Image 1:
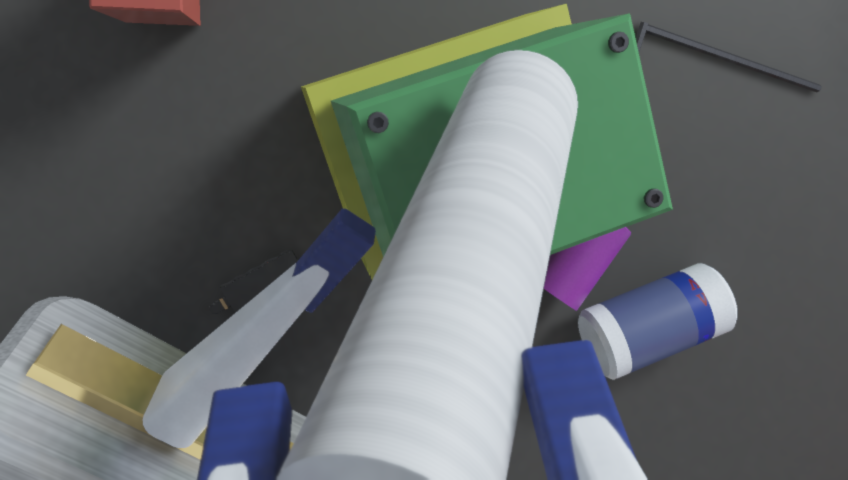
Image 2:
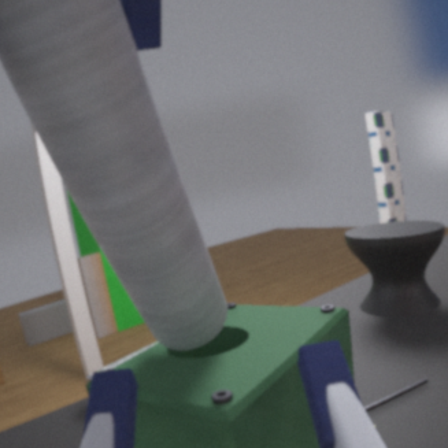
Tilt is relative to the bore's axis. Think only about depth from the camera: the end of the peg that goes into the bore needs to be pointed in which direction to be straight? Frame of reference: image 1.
Toward the camera
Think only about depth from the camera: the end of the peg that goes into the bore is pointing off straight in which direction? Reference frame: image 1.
Away from the camera
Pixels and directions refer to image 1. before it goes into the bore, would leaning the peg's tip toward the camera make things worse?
no
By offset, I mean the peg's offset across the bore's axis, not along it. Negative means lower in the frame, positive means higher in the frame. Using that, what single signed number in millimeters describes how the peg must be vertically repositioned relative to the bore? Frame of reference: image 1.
-7.1 mm
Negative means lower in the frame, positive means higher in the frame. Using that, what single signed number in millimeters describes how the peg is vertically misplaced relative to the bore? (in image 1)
+7.1 mm
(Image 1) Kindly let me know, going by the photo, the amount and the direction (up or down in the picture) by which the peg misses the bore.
Up, 7.1 mm
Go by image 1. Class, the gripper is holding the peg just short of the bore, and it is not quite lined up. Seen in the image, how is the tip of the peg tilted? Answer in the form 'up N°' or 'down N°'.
up 28°
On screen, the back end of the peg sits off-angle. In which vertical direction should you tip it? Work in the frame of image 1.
Up
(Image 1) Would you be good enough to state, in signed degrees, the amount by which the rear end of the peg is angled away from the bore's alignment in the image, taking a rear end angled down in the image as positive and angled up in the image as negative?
+28°
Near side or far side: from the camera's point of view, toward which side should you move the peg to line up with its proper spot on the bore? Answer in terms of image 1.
Far side
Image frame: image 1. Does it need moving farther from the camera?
Yes.
